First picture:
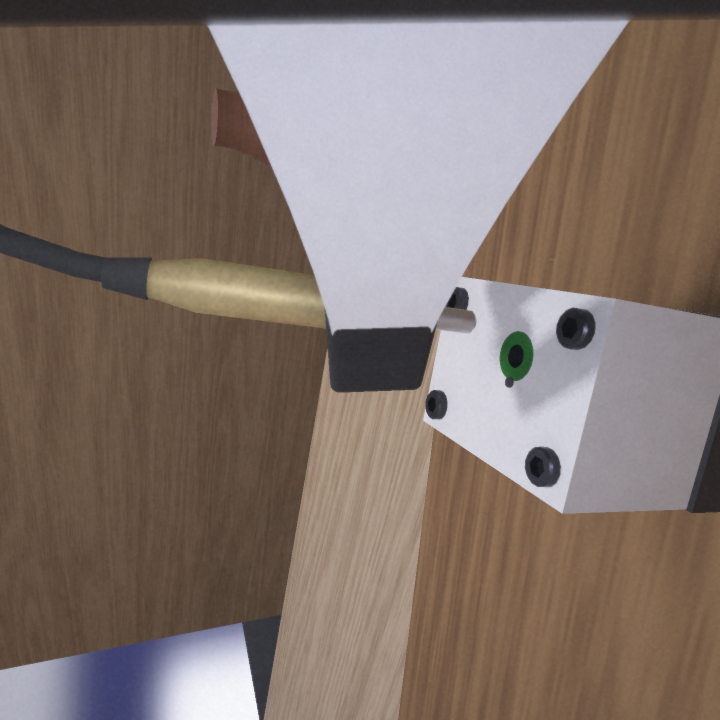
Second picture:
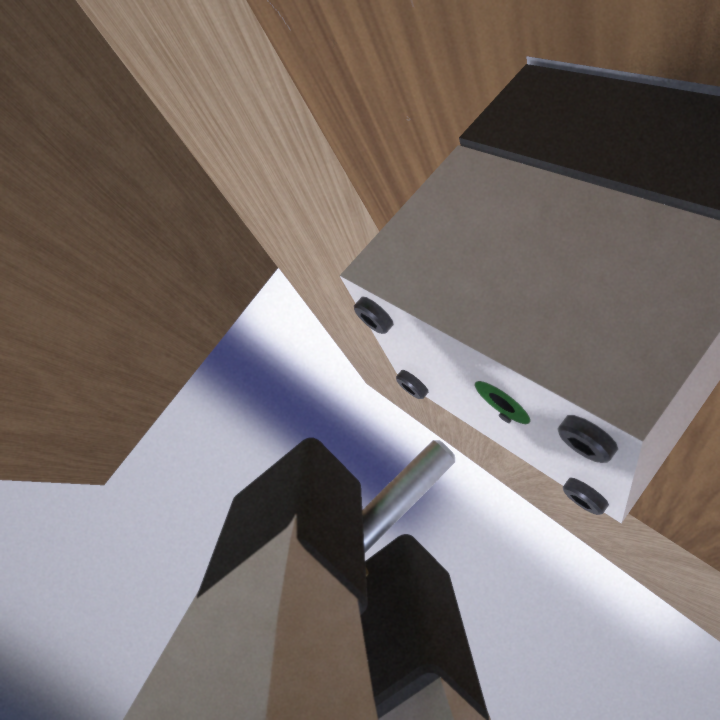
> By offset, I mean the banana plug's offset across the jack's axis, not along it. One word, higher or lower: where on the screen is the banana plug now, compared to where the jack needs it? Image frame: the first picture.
higher
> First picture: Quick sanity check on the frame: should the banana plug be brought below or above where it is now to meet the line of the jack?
Below
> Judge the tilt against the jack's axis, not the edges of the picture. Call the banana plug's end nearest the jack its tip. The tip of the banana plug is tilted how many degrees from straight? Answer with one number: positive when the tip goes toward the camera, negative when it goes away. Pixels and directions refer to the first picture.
+7°
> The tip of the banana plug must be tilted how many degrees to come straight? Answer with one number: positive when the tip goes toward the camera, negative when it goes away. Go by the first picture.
-7°
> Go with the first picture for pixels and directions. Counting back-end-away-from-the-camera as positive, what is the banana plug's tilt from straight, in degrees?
7 degrees
